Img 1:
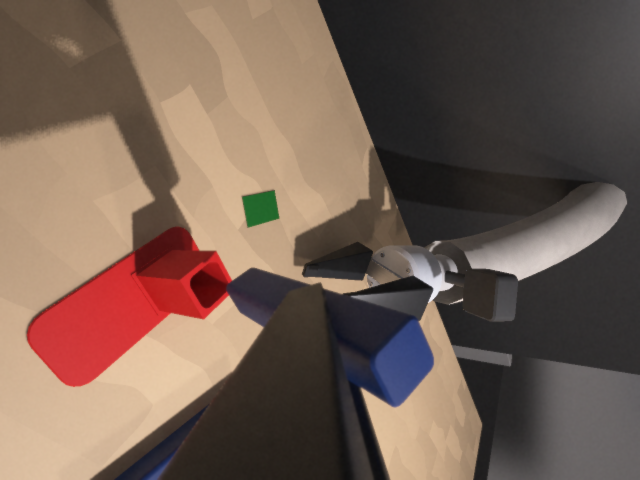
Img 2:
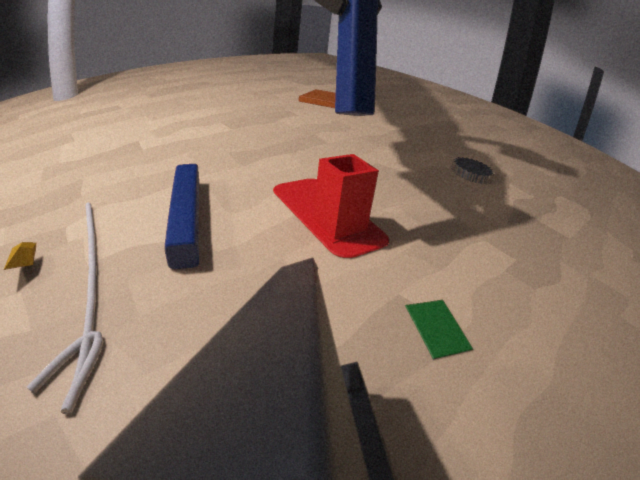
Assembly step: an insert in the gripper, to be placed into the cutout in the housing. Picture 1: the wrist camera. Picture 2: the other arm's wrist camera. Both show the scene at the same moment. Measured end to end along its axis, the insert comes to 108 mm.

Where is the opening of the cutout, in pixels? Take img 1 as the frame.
[210, 284]
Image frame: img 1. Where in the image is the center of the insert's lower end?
[248, 290]
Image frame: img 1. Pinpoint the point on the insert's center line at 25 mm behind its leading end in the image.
[269, 299]
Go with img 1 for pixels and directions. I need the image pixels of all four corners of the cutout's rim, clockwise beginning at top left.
[186, 281], [215, 257], [231, 287], [205, 312]
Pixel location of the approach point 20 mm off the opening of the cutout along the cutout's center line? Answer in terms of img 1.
[233, 286]
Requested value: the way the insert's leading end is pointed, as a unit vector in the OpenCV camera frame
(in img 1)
[-0.54, -0.03, 0.84]
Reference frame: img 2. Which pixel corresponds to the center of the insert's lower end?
[354, 114]
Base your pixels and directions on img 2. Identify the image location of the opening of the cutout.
[348, 164]
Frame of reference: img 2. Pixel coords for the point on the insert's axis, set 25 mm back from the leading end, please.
[356, 73]
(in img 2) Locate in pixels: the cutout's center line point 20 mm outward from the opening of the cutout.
[353, 134]
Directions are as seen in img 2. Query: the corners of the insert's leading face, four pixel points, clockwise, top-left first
[334, 113], [352, 112], [374, 115], [356, 116]
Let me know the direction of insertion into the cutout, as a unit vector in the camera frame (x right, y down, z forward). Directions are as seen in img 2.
[-0.10, 0.81, 0.58]
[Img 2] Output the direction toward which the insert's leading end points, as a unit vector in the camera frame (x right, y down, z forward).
[-0.04, 0.96, 0.26]
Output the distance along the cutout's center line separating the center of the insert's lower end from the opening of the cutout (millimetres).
32.3
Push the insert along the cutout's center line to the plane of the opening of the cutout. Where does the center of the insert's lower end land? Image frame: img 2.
[347, 163]
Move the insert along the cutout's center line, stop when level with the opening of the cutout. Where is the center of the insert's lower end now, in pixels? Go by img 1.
[208, 286]
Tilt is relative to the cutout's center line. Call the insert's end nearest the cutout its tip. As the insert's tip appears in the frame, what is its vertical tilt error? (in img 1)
Tip tilted up
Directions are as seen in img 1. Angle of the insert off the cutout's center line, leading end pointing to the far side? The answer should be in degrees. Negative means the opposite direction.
19.4
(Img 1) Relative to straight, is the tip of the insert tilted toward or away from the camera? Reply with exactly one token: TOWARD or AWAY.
AWAY
